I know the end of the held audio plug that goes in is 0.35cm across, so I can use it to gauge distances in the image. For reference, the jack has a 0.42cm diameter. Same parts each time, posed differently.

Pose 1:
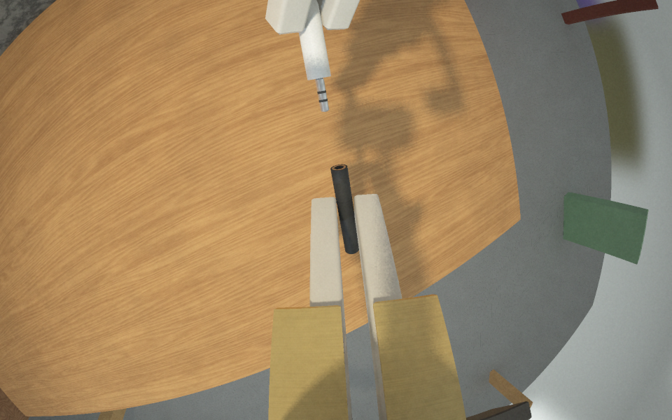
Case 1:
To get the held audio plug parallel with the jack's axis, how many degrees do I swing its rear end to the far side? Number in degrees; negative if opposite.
0

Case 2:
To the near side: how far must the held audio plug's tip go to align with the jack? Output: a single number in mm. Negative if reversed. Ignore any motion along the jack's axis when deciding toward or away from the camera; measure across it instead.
2.5

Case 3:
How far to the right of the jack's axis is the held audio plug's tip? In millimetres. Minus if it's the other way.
-1.7
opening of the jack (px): [338, 167]
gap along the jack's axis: 24.4 mm

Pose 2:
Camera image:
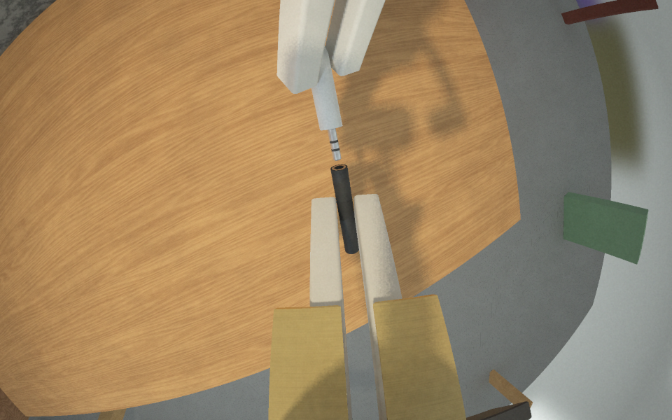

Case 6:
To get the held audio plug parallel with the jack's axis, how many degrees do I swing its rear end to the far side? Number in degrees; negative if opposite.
-6

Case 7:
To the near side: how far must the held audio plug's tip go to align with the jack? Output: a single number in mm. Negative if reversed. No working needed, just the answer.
0.0

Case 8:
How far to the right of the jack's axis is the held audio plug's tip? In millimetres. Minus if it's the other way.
0.0
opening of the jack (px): [338, 167]
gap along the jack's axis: 3.4 mm

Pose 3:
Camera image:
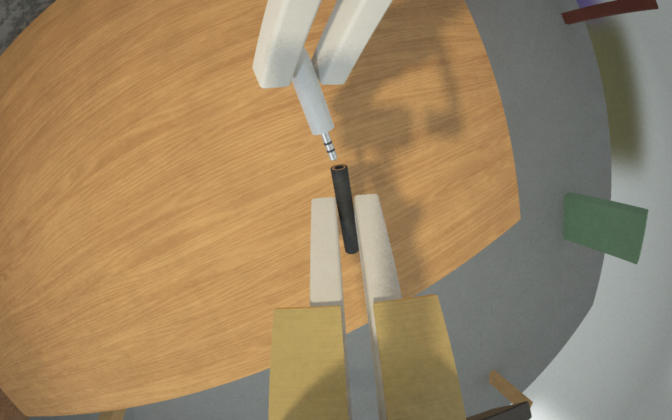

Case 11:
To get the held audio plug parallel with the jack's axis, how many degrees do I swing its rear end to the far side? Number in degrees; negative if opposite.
6

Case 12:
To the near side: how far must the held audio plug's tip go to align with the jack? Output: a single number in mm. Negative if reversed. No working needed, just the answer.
0.5

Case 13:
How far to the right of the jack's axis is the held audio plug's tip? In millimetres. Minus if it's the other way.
-1.5
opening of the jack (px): [338, 167]
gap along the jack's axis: 3.8 mm

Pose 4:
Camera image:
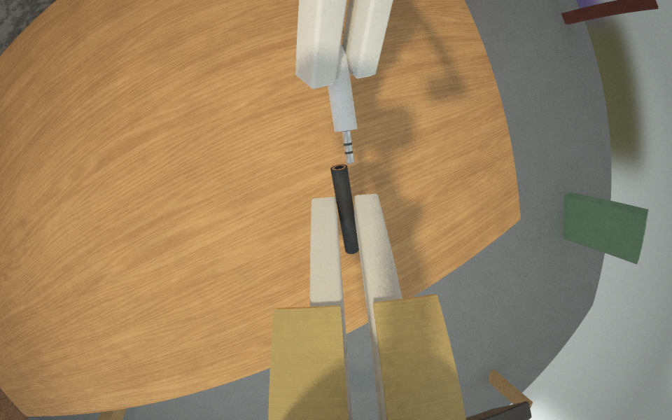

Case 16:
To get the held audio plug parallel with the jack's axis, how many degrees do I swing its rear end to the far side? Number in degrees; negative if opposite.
-11

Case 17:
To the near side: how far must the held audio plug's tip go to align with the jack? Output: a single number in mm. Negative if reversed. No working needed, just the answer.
-1.8

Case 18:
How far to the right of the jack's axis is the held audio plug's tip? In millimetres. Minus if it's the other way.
5.1
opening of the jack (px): [338, 167]
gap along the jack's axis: 1.8 mm

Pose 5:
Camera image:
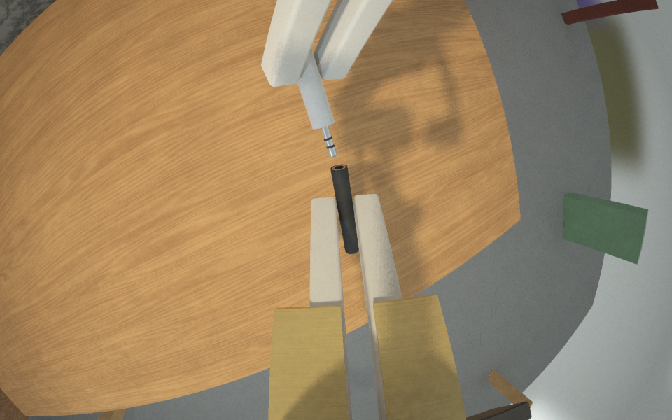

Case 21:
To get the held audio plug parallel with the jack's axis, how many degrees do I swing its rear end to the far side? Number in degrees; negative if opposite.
-2

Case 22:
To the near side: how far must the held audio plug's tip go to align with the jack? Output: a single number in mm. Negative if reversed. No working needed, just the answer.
0.7

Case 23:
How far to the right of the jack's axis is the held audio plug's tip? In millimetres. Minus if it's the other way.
-1.4
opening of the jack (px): [338, 167]
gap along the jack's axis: 5.1 mm

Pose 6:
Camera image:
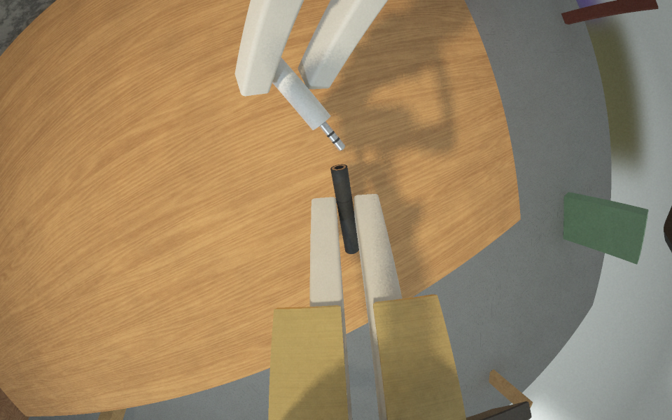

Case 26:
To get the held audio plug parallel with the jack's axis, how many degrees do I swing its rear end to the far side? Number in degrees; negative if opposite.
-3

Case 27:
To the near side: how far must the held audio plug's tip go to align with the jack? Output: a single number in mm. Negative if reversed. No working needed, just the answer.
0.1

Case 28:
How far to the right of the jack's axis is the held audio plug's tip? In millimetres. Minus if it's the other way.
2.8
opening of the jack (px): [338, 167]
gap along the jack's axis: 7.9 mm

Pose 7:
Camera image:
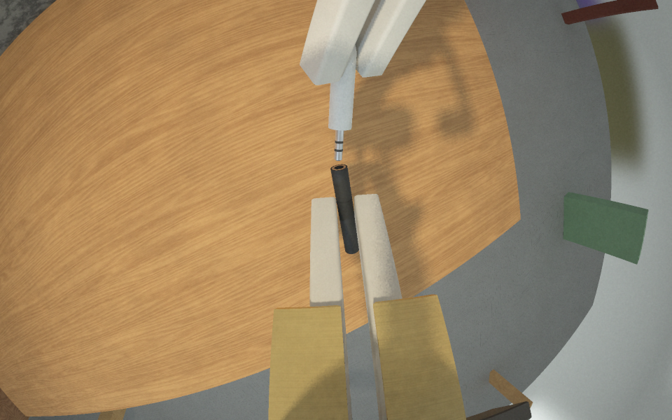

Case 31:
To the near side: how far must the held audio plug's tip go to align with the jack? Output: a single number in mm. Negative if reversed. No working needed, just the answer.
0.0

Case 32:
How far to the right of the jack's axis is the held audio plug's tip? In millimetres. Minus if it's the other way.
0.2
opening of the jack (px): [338, 167]
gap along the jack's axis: 3.4 mm
